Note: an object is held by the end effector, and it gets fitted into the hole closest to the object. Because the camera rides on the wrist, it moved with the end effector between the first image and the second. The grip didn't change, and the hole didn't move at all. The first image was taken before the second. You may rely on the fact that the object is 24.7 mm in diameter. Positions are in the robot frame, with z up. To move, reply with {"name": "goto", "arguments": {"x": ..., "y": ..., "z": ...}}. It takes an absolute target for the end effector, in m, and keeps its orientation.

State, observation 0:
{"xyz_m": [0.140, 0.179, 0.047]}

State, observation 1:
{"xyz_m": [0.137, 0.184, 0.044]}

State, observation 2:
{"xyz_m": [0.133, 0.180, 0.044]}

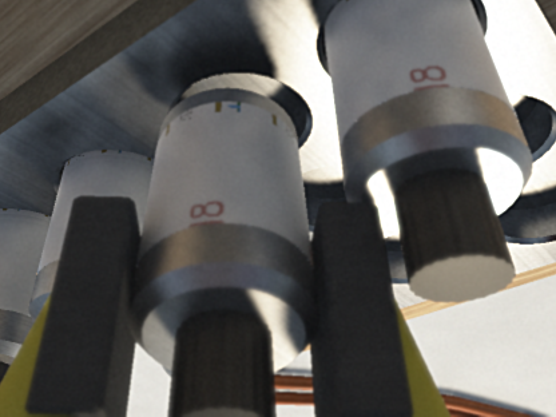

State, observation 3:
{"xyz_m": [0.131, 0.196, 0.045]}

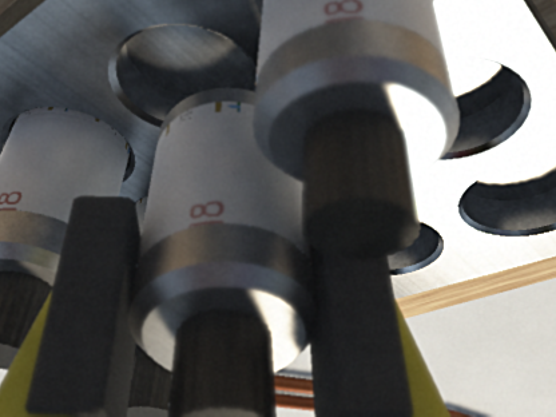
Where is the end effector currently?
[0.131, 0.196, 0.045]
